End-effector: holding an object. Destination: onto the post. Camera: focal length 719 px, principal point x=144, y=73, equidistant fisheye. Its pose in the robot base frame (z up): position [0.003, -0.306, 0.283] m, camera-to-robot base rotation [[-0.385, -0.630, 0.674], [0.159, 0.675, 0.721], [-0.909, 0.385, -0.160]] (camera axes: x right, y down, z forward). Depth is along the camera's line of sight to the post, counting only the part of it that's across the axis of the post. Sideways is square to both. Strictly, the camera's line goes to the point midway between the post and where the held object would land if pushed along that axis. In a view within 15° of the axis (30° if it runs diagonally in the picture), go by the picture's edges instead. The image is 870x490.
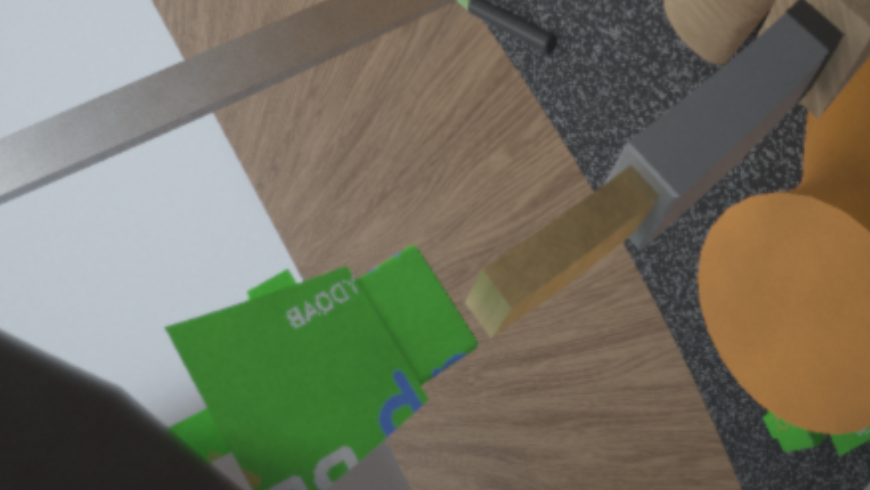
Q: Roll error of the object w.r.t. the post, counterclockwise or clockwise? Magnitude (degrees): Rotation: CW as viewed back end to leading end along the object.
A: 13° clockwise
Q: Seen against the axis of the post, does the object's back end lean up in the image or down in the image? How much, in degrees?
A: 2° down
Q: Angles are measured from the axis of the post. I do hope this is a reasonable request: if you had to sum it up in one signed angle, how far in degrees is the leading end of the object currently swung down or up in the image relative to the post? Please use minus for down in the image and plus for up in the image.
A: +2°
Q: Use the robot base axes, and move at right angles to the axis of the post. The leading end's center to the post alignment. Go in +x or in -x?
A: -x
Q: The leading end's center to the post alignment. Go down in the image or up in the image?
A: Down
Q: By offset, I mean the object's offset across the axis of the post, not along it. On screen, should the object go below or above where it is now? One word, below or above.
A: below
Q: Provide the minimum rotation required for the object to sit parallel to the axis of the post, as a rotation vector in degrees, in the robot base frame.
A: [7, 0, 0]
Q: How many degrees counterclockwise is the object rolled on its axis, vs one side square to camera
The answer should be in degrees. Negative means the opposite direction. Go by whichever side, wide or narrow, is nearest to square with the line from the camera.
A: +2
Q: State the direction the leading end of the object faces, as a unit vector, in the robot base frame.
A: [0.01, -0.12, -0.99]
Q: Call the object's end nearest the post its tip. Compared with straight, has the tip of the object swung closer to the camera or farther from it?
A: closer
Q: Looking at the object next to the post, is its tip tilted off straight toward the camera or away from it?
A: Its tip is tilted off toward the camera.
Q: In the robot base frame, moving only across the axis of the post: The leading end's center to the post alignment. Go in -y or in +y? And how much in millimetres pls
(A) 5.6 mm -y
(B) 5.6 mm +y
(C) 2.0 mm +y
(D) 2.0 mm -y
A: C
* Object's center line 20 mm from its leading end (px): x=320, y=375
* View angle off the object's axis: 75°
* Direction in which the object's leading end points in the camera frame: [0.88, -0.46, 0.08]
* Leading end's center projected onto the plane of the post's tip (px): x=474, y=279
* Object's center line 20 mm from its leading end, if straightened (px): x=320, y=370
